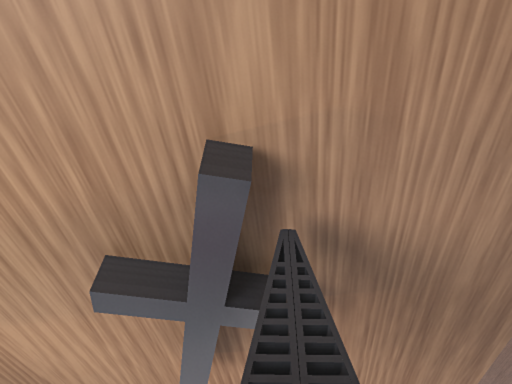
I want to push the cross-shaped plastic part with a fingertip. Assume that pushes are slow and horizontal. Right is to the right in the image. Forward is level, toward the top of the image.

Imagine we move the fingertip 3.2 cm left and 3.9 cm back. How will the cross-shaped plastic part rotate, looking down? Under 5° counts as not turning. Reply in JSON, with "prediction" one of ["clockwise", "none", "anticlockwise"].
{"prediction": "none"}

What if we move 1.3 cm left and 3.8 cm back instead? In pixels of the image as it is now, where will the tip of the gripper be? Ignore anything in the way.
(253, 298)

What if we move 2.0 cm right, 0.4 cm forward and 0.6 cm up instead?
(340, 249)
